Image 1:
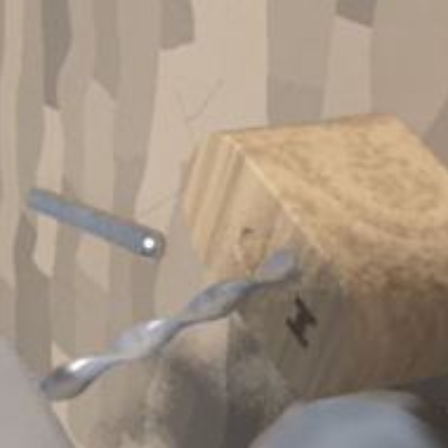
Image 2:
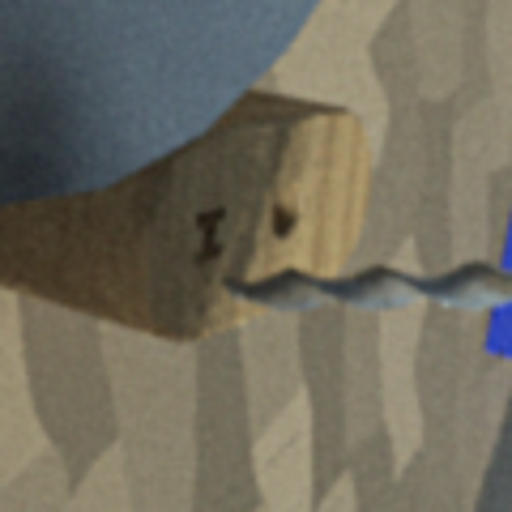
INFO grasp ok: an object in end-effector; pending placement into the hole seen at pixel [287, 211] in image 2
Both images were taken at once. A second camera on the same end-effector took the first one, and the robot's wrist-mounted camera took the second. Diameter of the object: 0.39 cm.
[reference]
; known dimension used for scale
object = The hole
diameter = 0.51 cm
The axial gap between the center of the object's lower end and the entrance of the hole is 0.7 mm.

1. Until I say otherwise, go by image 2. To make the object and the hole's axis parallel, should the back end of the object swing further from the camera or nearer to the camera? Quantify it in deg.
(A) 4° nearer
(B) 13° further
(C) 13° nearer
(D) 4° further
B
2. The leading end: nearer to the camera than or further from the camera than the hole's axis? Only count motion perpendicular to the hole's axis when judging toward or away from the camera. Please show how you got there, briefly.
Image 2: leading end at (237, 290), hole at (287, 211)
Image 1: leading end at (292, 262), hole at (247, 249)
Let g be the gap along the axis, d the offset away from image 2's camera, and s the offset downward in image 2
s ≈ 8.3 mm
In image 2 it looks -2.8 mm out along the axis: 0.87 g + 0.49 d - 0.02 s = -2.8
In image 1 it looks 2.3 mm across the axis (down is positive): -0.89 d - 0.45 s = 2.3
Solving: g = 0.8 mm, d = -6.8 mm
Answer: nearer
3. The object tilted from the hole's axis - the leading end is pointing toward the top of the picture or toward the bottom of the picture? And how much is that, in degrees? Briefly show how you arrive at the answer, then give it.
Leading end at (237, 290)
20 mm back along its center line: (414, 286)
If it were straight, that would be at (432, 343)
The difference has a component of 52.1 px toward the top of the picture
At about 11.89 px/mm, that's 52.1 / 11.89 = 4.4 mm
Its back end leans asin(4.4 / 20) = 13° that way, so its leading end points toward the bottom of the picture
Answer: 13° down
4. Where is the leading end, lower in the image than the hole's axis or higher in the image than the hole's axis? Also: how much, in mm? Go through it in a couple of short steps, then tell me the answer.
Leading end at (237, 290), hole at (287, 211)
Gap along the axis ≈ 0.7 mm
Pushed straight in, it lands at (230, 288)
Its miss has a component of 89.3 px toward the bottom of the picture
Scale that way ≈ 10.75 px/mm
Offset = 89.3 / 10.75 = 8.3 mm
Answer: 8.3 mm lower
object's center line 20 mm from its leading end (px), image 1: (143, 340)
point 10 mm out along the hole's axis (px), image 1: (175, 260)
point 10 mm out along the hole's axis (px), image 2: (378, 233)
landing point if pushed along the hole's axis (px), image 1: (297, 261)
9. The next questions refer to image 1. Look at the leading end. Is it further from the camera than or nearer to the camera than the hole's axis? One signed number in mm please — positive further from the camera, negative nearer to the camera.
-10.4
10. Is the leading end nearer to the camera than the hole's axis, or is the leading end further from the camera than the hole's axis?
nearer
